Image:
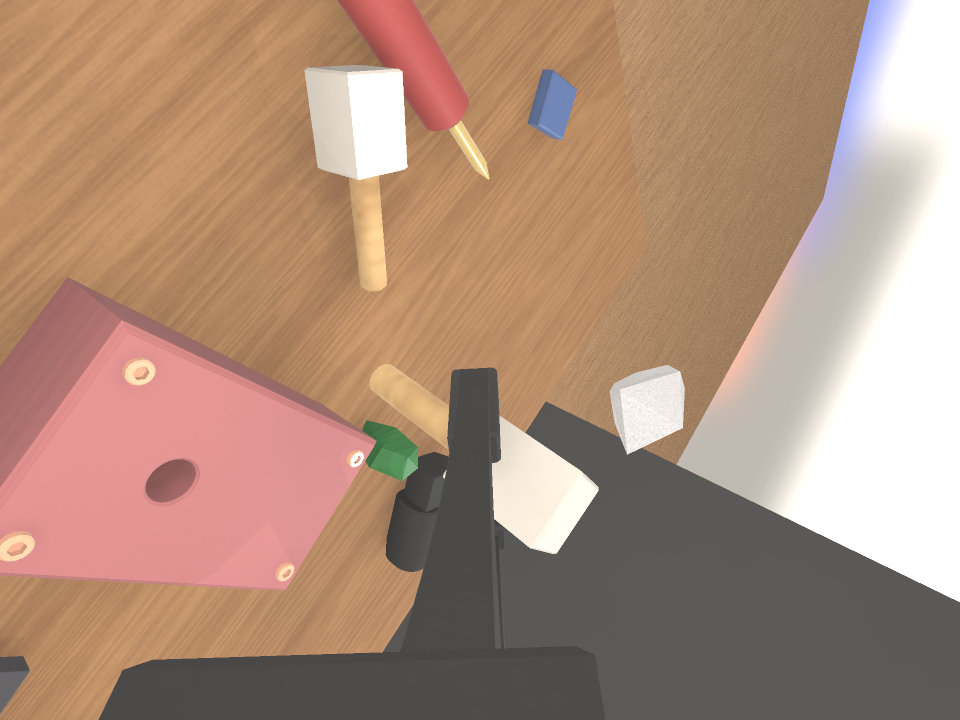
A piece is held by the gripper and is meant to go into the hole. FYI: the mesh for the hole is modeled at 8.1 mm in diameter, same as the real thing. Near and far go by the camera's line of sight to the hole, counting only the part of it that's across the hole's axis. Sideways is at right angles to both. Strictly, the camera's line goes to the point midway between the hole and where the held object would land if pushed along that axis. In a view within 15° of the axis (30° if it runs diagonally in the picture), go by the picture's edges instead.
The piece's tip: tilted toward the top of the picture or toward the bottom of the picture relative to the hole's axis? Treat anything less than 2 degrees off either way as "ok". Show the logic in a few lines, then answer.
Tip at (379, 376)
30 mm back along its center line: (487, 456)
If it were straight, that would be at (493, 440)
The difference has a component of 14.0 px toward the bottom of the picture
At about 5.67 px/mm, that's 14.0 / 5.67 = 2.5 mm
Its rear end leans asin(2.5 / 30) = 5° that way, so its tip points toward the top of the picture
Answer: Up
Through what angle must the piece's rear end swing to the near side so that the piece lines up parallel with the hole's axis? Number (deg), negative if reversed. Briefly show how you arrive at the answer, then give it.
Tip at (379, 376)
30 mm back along its center line: (487, 456)
If it were straight, that would be at (493, 440)
The difference has a component of 5.8 px to the far side
At about 2.87 px/mm, that's 5.8 / 2.87 = 2.0 mm
Its rear end leans asin(2.0 / 30) = 4° that way, so its tip points to the near side
Answer: 4
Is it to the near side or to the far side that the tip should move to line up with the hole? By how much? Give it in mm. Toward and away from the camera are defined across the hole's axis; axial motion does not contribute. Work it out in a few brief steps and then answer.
Tip at (379, 376), hole at (172, 482)
Gap along the axis ≈ 7.4 mm
Pushed straight in, it lands at (356, 362)
Its miss has a component of 60.6 px to the far side
Scale that way ≈ 3.98 px/mm
Offset = 60.6 / 3.98 = 15.2 mm
Answer: Near side, 15.2 mm
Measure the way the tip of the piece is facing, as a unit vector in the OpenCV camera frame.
[-0.73, -0.46, 0.51]
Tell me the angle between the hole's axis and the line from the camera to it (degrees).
40 degrees
